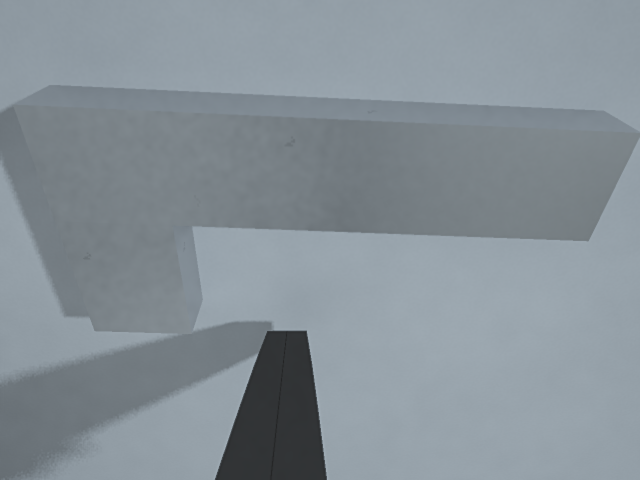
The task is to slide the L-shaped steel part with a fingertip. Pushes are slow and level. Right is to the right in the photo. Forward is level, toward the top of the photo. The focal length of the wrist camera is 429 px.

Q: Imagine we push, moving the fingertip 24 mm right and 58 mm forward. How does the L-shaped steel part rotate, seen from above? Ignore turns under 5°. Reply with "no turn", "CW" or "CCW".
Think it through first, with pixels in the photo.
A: The push goes from (288, 340) to (399, 139).
In the photo, it goes mostly up.
The center of mass is at (281, 191).
The push's line passes right of the center of mass.
Pushing up, right of the center of mass, turns it counterclockwise.
Answer: CCW
